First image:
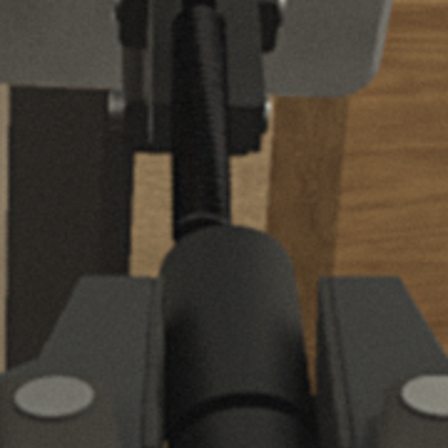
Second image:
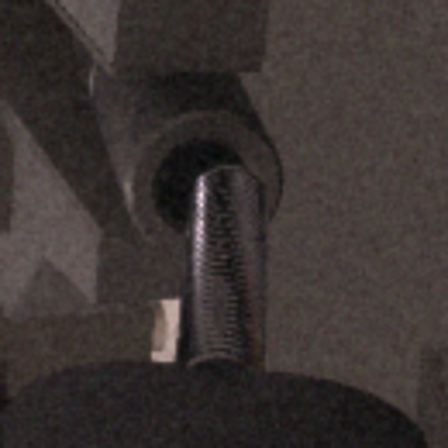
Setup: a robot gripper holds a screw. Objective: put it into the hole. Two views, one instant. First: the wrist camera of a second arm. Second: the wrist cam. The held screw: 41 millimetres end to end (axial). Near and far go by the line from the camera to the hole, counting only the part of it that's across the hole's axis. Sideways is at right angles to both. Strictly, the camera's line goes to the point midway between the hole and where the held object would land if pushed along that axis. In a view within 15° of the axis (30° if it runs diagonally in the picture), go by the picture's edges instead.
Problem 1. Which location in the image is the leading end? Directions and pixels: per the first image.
(201, 237)
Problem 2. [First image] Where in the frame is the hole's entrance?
(225, 276)
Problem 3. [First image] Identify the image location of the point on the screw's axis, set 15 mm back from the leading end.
(199, 107)
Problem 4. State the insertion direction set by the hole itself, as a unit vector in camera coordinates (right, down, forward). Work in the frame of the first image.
[0.07, 0.65, -0.75]
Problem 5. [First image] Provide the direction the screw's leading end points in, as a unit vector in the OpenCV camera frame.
[0.03, 0.78, -0.62]
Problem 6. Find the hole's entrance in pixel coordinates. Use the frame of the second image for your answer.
(205, 188)
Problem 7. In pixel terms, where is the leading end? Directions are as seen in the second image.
(229, 199)
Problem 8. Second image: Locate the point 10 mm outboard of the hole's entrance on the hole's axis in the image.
(231, 248)
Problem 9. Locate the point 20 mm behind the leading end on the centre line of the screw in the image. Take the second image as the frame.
(221, 344)
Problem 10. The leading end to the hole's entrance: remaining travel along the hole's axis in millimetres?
5.8 mm
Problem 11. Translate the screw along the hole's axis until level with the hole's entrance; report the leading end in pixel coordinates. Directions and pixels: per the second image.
(214, 165)
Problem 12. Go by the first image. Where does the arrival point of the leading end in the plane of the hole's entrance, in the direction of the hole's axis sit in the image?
(205, 281)
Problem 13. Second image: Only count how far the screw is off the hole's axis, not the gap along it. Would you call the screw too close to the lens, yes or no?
Yes
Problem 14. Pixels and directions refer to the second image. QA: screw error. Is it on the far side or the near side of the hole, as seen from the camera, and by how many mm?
Near side, 1.2 mm
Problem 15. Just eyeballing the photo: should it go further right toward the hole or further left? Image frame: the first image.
It should go further right.
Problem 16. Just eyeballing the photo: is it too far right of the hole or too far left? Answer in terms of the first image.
It's too far left.
